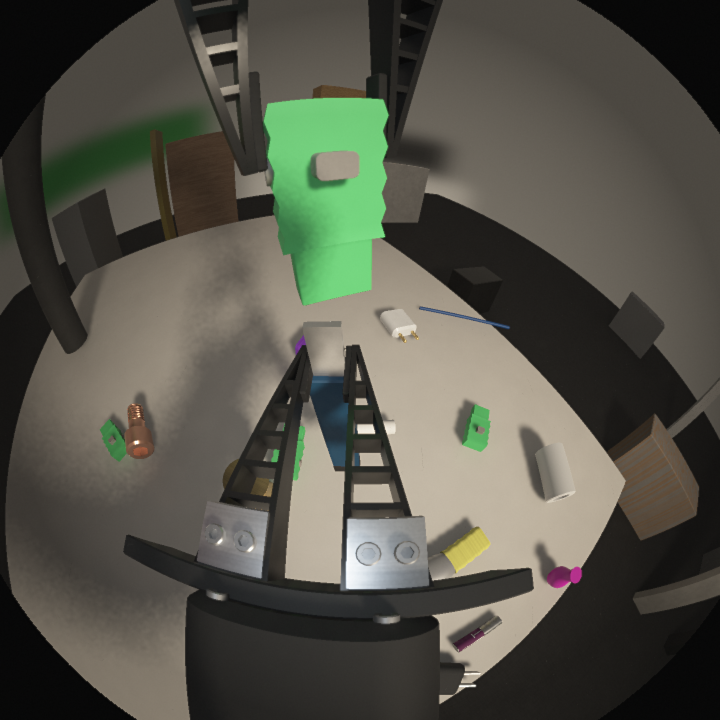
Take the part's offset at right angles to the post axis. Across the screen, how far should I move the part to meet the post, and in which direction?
4 mm to the left
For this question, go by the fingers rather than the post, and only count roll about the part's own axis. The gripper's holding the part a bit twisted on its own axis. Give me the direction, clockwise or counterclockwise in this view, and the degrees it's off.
Clockwise, 9°
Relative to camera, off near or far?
Far
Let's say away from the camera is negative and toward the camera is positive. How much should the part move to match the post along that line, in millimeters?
+2 mm
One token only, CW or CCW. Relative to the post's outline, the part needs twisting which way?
CW
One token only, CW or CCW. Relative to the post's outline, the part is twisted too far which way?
CCW
